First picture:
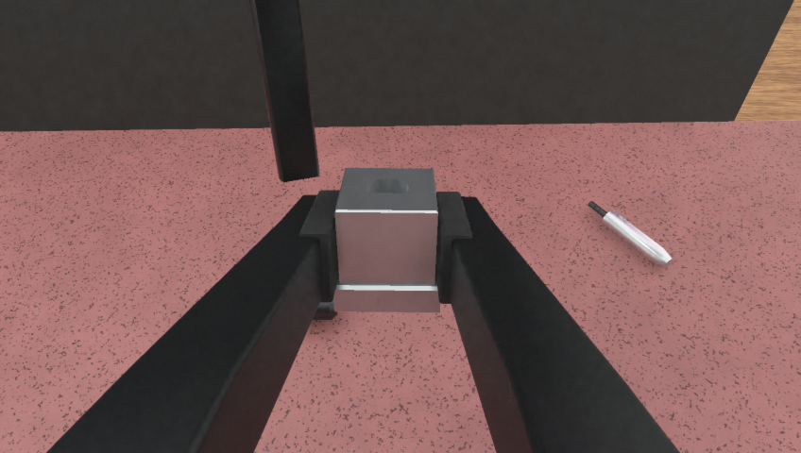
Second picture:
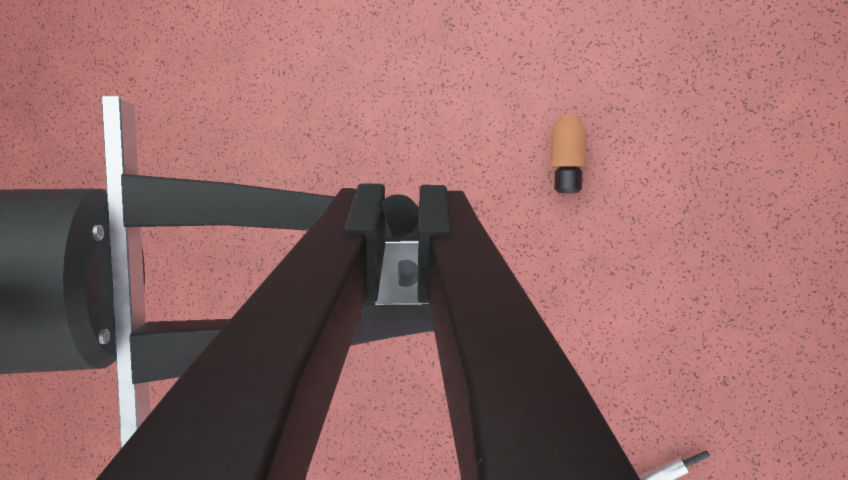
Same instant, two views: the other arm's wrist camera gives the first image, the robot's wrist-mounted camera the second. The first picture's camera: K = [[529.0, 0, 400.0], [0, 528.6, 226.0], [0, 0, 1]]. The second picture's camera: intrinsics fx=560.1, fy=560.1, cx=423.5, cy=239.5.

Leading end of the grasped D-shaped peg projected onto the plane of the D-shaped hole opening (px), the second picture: (405, 215)

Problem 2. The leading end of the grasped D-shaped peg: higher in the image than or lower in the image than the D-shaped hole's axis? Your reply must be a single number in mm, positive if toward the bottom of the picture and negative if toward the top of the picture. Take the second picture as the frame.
-21
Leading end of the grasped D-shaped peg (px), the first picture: (299, 174)
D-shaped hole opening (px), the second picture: (406, 273)
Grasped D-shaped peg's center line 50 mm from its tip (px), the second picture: (400, 215)
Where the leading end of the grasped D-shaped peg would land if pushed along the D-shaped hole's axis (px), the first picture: (300, 186)
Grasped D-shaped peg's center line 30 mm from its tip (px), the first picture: (280, 42)
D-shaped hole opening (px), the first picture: (388, 187)
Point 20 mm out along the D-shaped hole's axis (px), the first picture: (387, 105)
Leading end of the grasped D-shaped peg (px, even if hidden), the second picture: (404, 215)

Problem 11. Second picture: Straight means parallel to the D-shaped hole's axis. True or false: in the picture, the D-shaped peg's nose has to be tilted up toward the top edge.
True

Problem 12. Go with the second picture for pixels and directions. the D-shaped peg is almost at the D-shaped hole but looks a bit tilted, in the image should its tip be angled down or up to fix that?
its tip should be angled up.

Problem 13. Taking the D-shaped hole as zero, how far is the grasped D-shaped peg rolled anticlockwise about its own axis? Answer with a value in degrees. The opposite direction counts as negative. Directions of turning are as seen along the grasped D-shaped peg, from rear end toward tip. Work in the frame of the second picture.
19

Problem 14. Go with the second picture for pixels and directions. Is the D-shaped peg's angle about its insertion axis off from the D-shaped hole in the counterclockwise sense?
Yes.
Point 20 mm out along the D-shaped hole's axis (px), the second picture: (404, 282)

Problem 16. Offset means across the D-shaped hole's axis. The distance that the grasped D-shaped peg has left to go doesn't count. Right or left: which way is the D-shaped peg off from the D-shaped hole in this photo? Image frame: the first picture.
It's off to the left.

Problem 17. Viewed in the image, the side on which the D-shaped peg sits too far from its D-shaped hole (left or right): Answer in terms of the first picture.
Left
